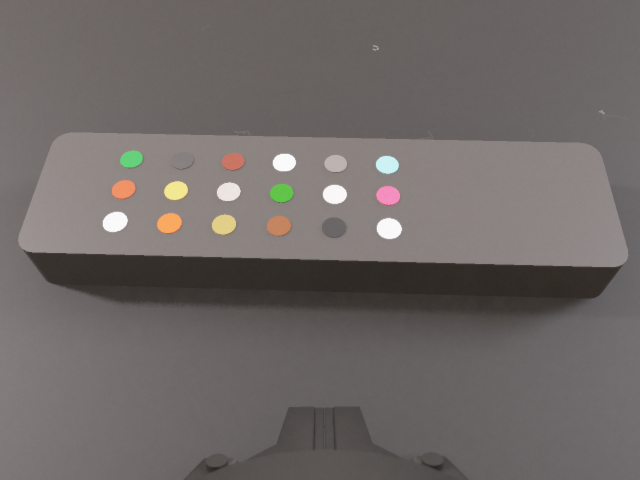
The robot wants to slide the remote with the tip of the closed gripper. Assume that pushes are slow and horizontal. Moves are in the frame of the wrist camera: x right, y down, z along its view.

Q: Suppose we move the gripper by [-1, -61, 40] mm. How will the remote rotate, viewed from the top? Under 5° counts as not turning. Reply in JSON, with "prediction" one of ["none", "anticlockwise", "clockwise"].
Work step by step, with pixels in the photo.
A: The push goes from [324, 426] to [320, 193].
In the photo, it goes mostly up.
The center of mass is at [321, 212]. Projected to the push's height, it's at [321, 207].
The push's line passes through the center of mass.
Pushing up, through the center of mass, slides it with almost no turn.
Answer: {"prediction": "none"}

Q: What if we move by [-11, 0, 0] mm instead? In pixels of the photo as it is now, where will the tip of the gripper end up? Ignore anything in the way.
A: [278, 426]
